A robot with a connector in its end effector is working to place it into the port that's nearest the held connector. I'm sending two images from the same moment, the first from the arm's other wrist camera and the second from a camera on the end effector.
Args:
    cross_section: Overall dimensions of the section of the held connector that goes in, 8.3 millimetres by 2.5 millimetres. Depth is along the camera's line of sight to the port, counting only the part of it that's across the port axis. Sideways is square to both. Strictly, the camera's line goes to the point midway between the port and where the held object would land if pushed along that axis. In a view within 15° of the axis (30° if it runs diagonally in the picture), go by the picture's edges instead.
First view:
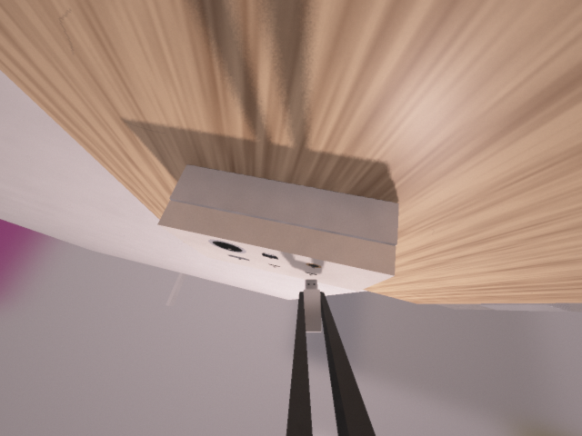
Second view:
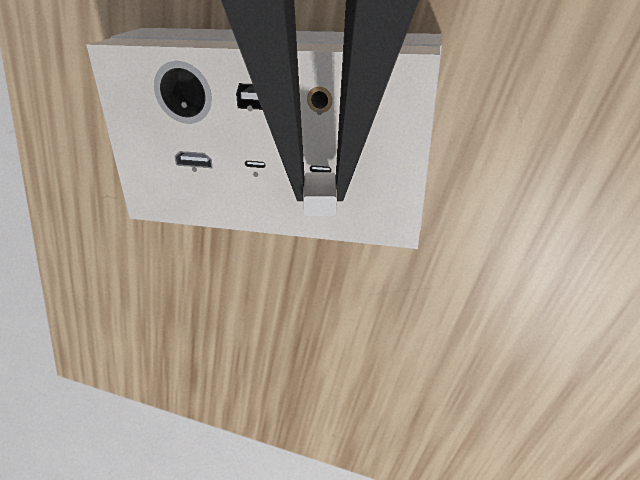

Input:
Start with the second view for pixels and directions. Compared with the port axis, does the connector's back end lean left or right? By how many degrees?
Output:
right, 9°

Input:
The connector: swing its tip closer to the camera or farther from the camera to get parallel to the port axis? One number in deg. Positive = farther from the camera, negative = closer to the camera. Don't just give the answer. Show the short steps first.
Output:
Tip at (320, 175)
30 mm back along its center line: (320, 205)
If it were straight, that would be at (299, 212)
The difference has a component of 15.6 px closer to the camera
At about 2.76 px/mm, that's 15.6 / 2.76 = 5.7 mm
Its back end leans asin(5.7 / 30) = 11° that way, so its tip points farther from the camera
So: -11

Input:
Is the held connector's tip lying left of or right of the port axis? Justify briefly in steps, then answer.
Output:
Tip at (320, 175), port at (320, 169)
Gap along the axis ≈ 3.7 mm
Pushed straight in, it lands at (322, 171)
Its miss has a component of 2.5 px right
Scale that way ≈ 2.69 px/mm
Offset = 2.5 / 2.69 = 0.9 mm
So: right

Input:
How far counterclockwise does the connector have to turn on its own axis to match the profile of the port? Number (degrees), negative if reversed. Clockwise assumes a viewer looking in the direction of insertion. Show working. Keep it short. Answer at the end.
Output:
Across its tip, its midline runs from (308, 175) to (331, 175)
Matched to the port, that would run from (308, 175) to (331, 175)
So it's rolled about 0°
So: 0
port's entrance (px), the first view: (311, 273)
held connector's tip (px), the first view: (311, 279)
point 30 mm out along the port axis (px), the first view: (301, 321)
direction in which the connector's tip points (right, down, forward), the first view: [0.00, -0.87, 0.49]
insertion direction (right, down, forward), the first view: [0.22, -0.89, 0.39]
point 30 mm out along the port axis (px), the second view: (300, 205)
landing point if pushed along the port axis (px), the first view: (312, 274)

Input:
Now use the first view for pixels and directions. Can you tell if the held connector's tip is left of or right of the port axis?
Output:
right

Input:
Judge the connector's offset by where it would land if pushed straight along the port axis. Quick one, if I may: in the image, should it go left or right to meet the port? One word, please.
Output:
left
